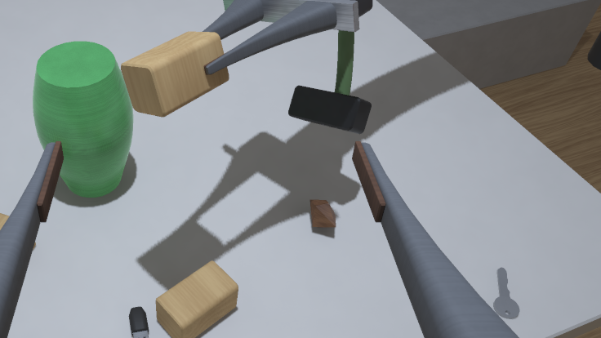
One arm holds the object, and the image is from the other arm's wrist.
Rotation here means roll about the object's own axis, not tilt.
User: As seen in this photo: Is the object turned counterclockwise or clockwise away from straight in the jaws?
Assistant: counterclockwise
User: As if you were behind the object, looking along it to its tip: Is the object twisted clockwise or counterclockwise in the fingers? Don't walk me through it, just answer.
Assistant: clockwise
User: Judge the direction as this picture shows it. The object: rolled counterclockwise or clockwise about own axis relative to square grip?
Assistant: counterclockwise
